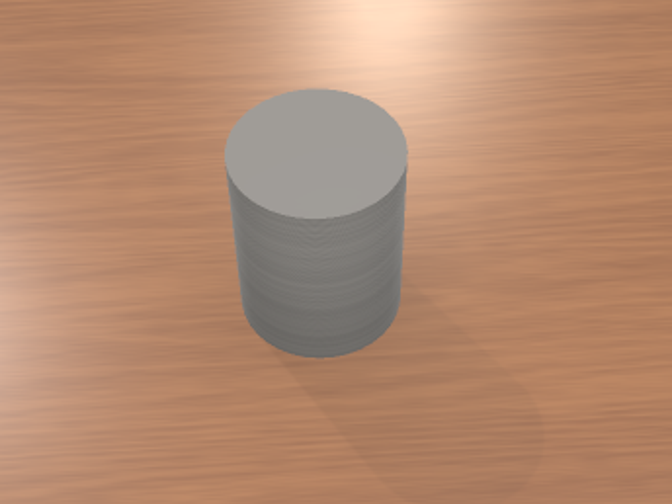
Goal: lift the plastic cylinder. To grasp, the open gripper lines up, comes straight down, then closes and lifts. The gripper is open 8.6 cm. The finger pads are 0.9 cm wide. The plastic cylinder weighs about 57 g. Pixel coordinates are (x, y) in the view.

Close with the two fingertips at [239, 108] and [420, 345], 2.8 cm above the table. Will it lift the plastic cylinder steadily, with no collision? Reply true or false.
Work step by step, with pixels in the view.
Way in: clear.
The fingers overlap it by 2.3 cm from their tips.
Width at the pads: 3.9 cm
Once gripped, the pads press on it head-on.
Weight: about 57 g
Center of mass: [318, 227], 0.1 cm horizontally from the middle of where it's gripped
The pads can hold that.
Answer: true
